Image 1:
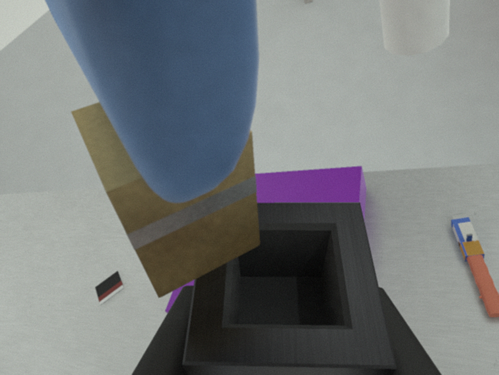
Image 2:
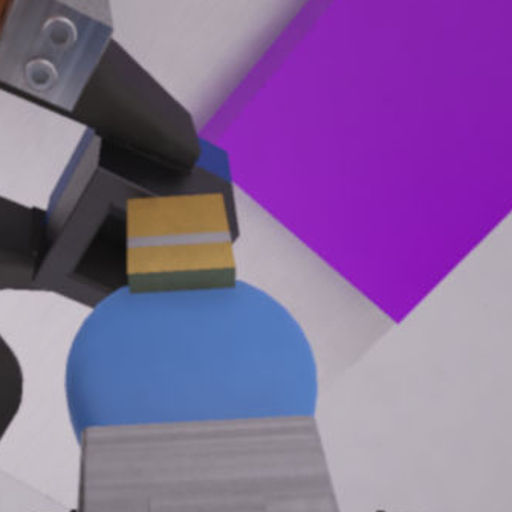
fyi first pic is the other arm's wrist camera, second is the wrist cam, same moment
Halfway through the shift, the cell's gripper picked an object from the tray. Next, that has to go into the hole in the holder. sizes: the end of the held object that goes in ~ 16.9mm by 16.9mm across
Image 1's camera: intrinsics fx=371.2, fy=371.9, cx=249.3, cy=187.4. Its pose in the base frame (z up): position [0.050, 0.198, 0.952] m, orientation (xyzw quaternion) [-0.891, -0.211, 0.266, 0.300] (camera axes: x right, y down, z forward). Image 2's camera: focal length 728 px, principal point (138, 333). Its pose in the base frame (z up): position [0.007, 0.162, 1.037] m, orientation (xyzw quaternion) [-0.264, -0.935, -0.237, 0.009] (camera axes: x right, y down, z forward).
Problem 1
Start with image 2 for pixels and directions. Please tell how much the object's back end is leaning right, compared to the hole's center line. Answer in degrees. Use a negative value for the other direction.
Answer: 2

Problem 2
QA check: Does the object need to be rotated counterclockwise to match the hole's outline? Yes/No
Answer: No

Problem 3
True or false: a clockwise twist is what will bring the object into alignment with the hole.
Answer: True

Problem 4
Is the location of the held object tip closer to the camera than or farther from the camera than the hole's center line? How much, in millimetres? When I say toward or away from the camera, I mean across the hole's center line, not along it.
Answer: 13.4 mm closer

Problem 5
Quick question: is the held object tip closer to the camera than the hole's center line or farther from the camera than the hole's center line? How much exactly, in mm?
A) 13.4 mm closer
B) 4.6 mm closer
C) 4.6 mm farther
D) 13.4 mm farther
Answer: A

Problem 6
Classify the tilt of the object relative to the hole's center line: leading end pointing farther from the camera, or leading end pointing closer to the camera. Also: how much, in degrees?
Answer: 0 degrees

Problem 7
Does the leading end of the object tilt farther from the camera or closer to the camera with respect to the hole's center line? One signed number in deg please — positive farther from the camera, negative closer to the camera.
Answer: 0
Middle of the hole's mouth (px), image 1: (284, 270)
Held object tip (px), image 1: (189, 234)
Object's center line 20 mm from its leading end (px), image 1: (161, 139)
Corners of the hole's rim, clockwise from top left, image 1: (234, 227), (331, 227), (345, 323), (228, 321)
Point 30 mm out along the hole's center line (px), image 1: (292, 143)
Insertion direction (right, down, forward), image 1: [0.04, 0.67, 0.74]
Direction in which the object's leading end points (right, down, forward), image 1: [0.06, 0.69, 0.72]
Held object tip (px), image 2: (175, 233)
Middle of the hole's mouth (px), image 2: (132, 261)
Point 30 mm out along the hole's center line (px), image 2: (127, 360)
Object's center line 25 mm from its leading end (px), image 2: (183, 320)
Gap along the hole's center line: 9.5 mm
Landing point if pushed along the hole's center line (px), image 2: (174, 206)
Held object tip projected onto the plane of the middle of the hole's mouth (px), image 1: (198, 264)

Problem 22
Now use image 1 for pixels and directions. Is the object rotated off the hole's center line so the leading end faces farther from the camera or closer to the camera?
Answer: Closer

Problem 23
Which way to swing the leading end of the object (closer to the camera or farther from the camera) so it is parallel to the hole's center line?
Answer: Farther
